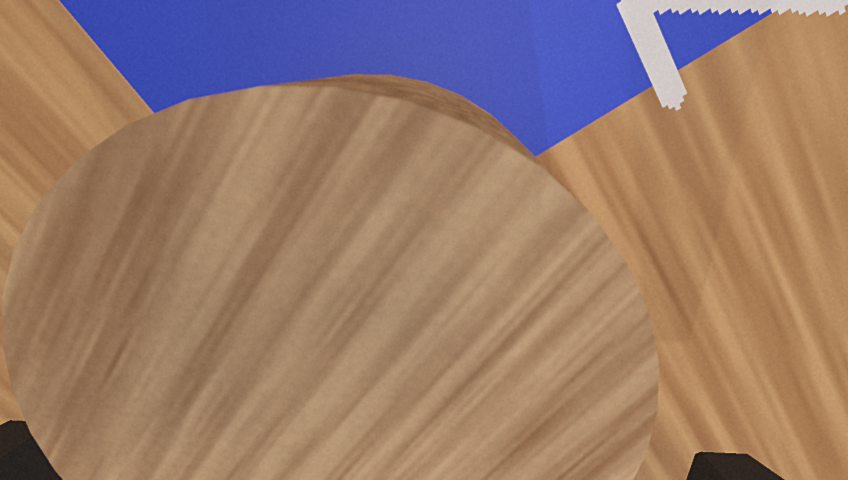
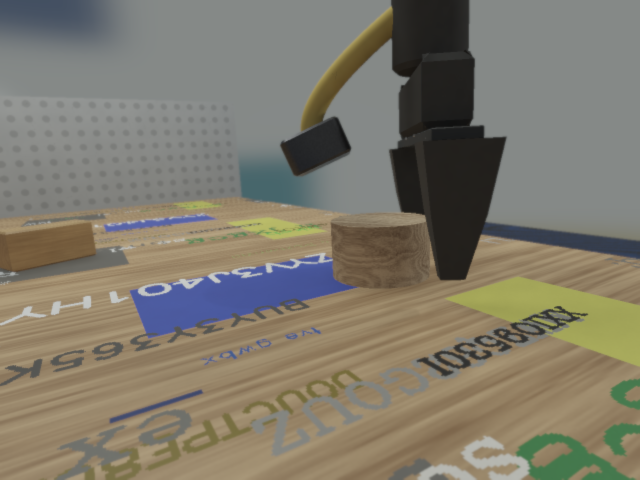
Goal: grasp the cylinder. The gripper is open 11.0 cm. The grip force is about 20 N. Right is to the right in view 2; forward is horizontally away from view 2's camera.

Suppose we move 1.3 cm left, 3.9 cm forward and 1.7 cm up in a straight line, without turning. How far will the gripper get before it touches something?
About 3.1 cm
